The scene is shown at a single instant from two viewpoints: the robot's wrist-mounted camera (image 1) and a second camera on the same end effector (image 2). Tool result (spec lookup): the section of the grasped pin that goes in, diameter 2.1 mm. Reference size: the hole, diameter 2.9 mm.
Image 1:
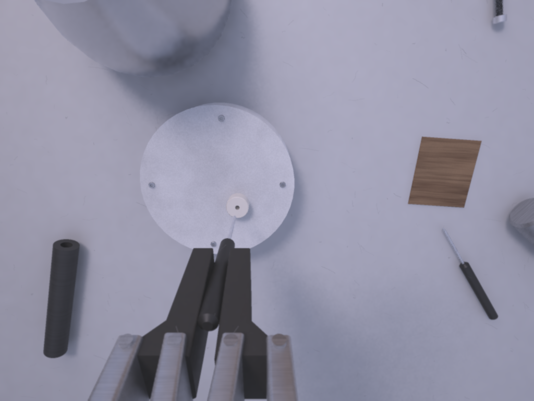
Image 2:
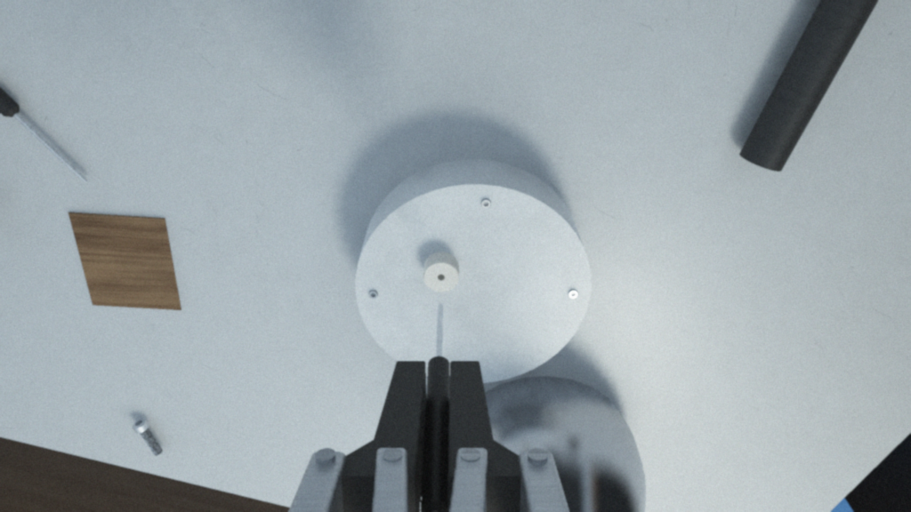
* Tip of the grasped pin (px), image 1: [234, 215]
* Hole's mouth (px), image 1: [237, 207]
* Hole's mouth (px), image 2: [441, 277]
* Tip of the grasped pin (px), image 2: [440, 302]
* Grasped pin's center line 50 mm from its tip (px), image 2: [438, 386]
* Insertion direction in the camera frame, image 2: [0.00, -0.50, 0.87]
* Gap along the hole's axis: 17 mm
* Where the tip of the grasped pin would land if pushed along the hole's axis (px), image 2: [441, 279]
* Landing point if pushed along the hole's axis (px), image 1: [237, 206]

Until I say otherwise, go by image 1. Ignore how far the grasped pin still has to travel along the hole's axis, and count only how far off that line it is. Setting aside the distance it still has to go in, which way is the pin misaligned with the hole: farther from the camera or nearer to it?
Nearer

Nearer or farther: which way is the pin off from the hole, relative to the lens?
Nearer

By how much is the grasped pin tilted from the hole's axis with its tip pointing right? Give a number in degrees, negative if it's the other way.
0

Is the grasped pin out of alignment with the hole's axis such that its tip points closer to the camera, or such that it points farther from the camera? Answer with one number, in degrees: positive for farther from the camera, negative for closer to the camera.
-1

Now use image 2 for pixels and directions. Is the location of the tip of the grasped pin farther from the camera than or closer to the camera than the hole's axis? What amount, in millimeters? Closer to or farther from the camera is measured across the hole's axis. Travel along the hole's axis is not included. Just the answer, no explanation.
Farther, 1 mm

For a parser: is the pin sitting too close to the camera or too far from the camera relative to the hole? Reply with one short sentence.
It is too far from the camera.

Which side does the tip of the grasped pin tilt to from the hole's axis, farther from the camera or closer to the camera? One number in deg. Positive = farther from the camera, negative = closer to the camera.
+1
